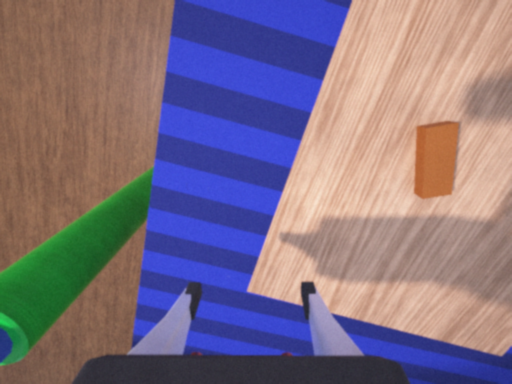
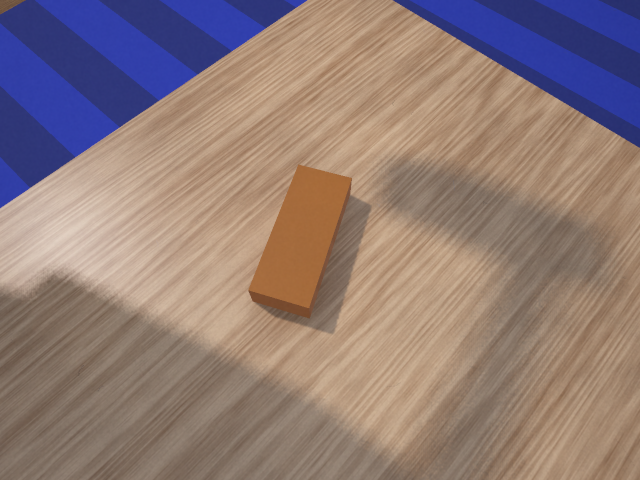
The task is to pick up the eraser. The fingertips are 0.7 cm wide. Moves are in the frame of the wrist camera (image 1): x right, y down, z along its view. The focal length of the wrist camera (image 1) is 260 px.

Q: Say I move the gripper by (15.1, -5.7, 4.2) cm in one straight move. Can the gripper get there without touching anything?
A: Yes

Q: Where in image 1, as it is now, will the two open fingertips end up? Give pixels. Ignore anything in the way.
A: (403, 195) and (483, 194)

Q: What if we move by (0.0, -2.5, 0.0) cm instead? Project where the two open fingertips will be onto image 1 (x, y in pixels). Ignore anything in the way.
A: (201, 247) and (300, 247)

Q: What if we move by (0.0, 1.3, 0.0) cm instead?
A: (201, 307) and (300, 307)
